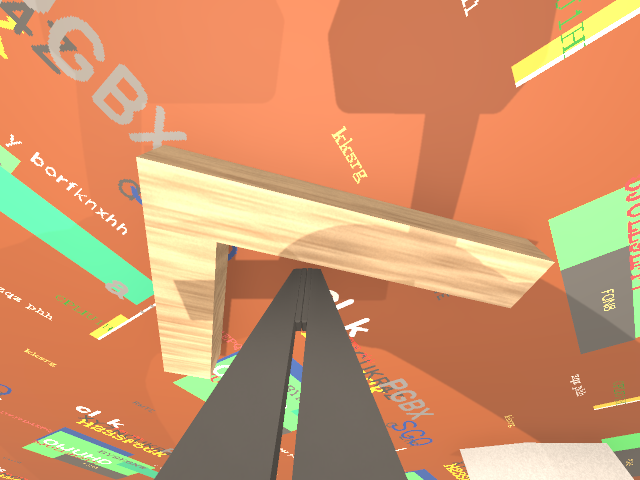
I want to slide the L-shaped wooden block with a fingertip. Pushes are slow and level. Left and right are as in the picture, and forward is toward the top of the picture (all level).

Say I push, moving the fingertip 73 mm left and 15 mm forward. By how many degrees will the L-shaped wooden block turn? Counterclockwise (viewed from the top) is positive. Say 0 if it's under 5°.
0

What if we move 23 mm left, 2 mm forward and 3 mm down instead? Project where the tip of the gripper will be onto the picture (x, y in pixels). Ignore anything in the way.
(256, 264)
